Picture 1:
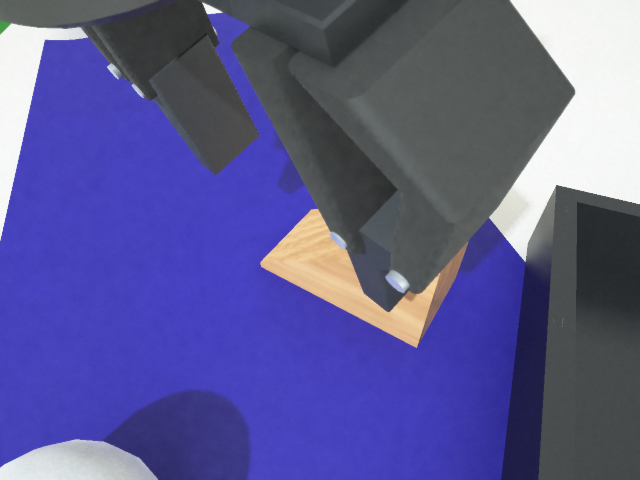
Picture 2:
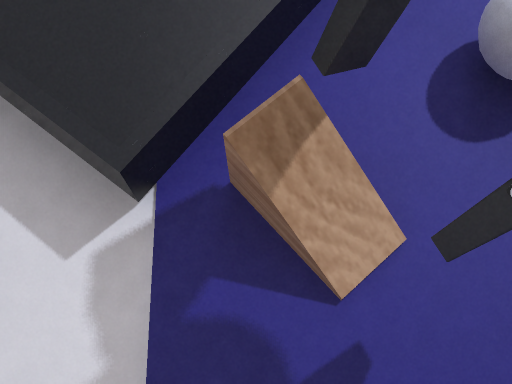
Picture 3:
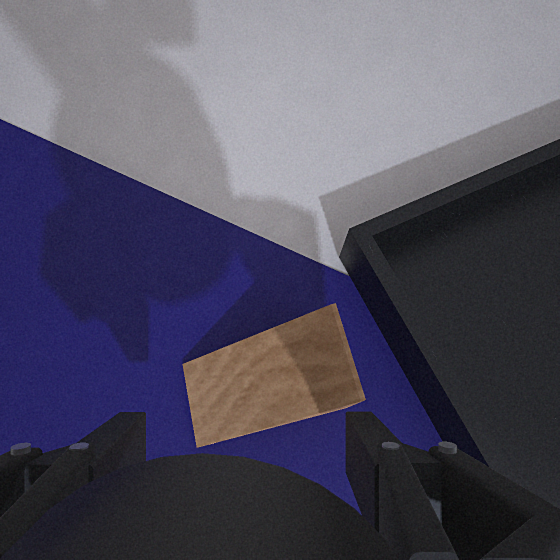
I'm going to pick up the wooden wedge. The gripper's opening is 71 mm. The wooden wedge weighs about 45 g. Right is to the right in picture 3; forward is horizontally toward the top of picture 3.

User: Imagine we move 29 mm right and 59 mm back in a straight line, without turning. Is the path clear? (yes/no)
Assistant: yes
